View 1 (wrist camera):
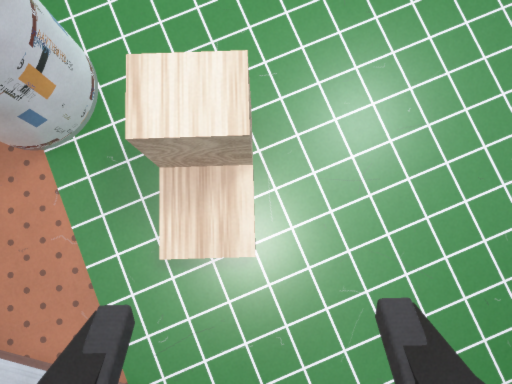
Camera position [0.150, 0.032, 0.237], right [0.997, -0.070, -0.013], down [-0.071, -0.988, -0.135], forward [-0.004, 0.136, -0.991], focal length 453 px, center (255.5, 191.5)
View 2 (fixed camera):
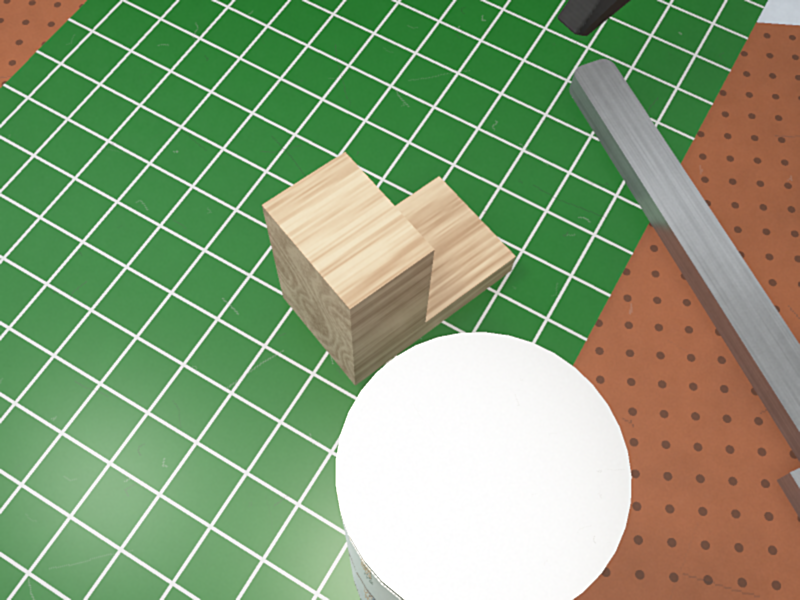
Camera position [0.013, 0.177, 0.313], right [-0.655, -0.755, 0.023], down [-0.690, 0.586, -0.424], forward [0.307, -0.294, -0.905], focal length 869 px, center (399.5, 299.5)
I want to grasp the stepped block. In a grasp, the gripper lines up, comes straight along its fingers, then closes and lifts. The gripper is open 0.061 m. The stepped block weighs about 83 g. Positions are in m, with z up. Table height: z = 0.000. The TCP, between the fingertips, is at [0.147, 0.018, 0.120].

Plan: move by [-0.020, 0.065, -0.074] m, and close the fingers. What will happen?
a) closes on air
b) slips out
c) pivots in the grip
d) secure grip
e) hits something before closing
d

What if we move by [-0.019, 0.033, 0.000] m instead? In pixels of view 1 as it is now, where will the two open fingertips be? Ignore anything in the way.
[58, 188] and [290, 182]
